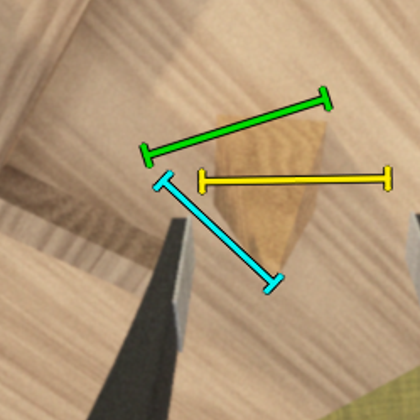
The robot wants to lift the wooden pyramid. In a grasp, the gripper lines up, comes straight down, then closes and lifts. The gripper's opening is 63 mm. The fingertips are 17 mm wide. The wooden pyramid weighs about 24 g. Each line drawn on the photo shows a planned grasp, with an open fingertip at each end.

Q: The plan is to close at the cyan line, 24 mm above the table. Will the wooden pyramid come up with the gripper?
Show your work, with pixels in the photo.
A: Open fingertips: (163, 180) and (273, 283)
Way in: clear.
The fingers overlap it by 9 mm from their tips.
They meet a corner or a slope.
That's too steep for friction to hold.
Answer: No
